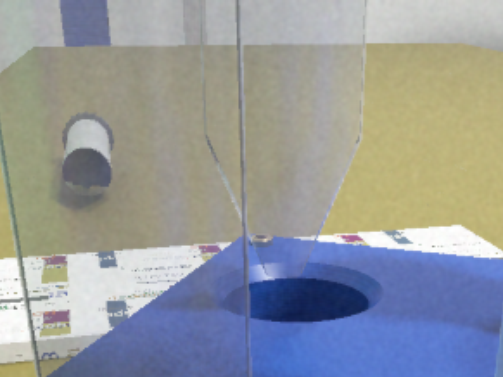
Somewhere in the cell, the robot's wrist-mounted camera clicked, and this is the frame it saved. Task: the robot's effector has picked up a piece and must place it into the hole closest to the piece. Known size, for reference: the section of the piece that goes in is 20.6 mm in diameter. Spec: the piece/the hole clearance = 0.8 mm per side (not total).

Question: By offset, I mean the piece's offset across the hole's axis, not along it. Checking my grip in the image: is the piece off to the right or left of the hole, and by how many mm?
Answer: Left, 1.8 mm
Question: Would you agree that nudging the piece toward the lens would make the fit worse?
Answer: Yes
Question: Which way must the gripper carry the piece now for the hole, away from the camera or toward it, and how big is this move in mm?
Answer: Away from the camera, 5.5 mm.
